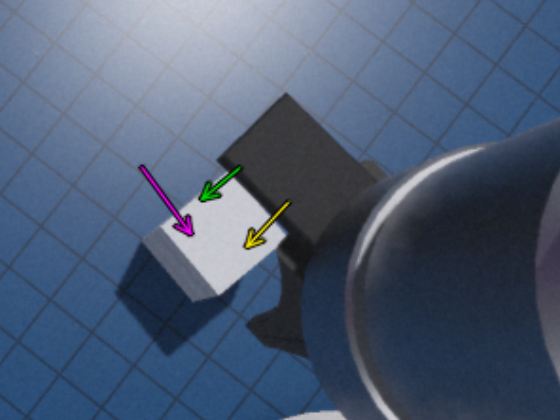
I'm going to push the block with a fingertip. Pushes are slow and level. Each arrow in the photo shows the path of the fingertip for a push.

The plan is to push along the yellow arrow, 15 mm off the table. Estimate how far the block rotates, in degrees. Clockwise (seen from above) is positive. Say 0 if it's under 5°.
11
